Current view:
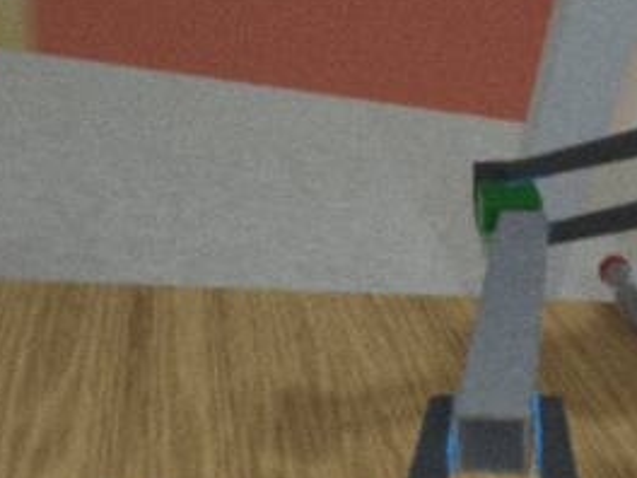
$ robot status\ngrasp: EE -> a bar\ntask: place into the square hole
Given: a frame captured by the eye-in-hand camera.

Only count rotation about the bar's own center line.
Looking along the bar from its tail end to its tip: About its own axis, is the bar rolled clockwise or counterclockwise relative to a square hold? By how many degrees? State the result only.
0°
